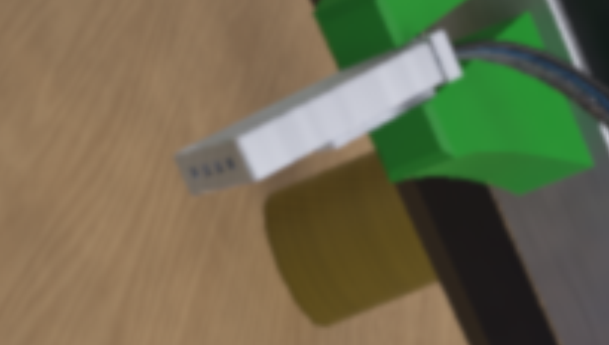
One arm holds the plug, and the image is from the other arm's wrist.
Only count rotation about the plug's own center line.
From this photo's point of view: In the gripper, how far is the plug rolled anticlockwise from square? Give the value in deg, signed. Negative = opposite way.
-1.6

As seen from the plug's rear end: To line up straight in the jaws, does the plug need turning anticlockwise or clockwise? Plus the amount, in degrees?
1.6° clockwise
